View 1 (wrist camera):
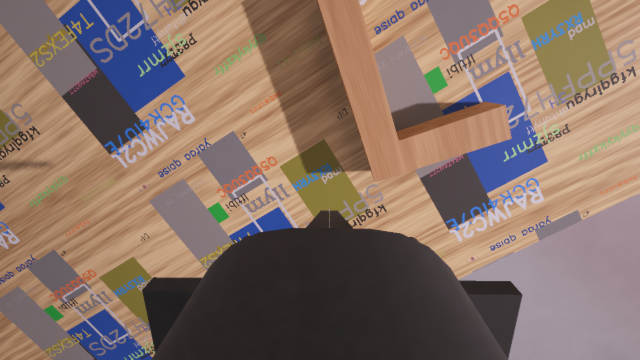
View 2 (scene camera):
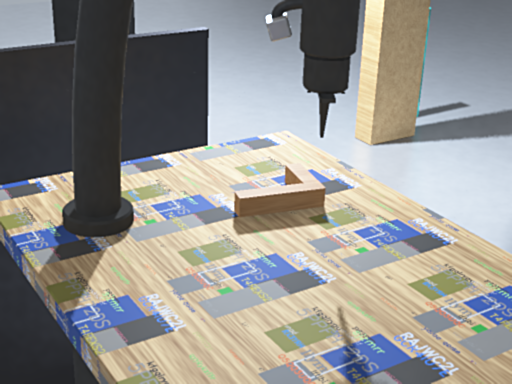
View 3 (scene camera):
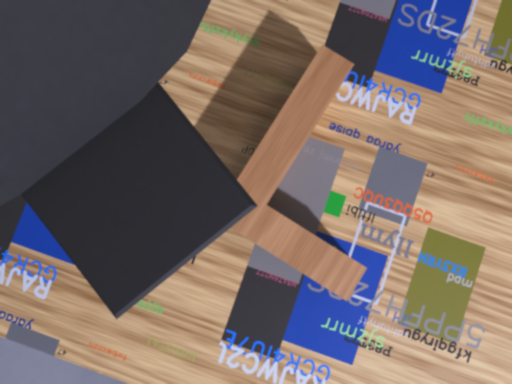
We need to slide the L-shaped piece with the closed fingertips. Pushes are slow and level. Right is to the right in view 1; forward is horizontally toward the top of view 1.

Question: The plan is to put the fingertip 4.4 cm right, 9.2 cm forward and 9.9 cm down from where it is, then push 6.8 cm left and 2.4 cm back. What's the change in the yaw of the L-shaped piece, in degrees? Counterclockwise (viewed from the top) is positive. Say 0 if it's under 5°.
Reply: 34
